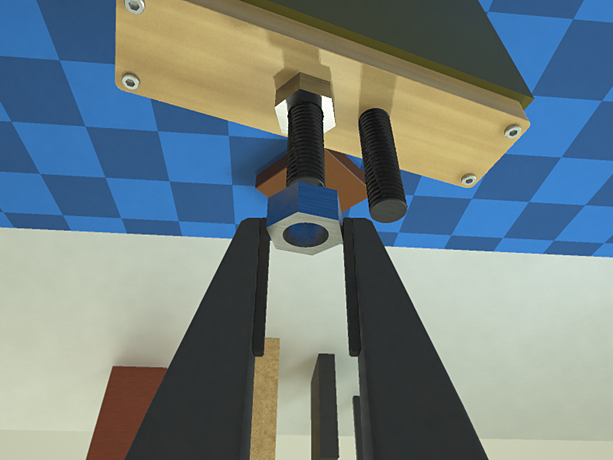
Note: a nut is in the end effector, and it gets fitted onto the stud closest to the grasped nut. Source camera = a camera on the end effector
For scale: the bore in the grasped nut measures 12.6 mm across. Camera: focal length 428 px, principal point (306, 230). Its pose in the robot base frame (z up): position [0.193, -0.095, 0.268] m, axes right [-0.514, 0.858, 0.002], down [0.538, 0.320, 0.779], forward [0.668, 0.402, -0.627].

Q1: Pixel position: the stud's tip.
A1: (305, 191)

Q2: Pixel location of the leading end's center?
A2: (305, 205)

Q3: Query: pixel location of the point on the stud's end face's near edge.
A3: (305, 176)

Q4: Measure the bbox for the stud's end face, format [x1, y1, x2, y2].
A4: [286, 176, 325, 204]

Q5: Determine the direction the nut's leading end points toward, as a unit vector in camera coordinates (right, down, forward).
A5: [0.00, -0.84, 0.55]

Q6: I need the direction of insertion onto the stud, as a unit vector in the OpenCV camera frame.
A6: [0.00, -0.78, 0.63]

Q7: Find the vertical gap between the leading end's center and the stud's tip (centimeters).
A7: 0.5 cm

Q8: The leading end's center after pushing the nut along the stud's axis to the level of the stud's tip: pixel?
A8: (305, 191)

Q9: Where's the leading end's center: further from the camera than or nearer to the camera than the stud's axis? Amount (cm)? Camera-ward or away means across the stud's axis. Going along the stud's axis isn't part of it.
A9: 0.0 cm

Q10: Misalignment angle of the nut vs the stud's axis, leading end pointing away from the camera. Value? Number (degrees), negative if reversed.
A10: -6

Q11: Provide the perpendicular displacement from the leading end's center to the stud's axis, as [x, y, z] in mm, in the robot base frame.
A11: [-0.1, 0.0, 0.0]

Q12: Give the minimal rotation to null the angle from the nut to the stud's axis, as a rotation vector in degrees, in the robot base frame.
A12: [3, -5, 0]

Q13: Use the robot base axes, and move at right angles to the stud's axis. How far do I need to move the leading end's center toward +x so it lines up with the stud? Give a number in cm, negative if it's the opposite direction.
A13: 0.0

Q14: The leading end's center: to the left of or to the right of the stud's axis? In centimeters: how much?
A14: 0.0 cm
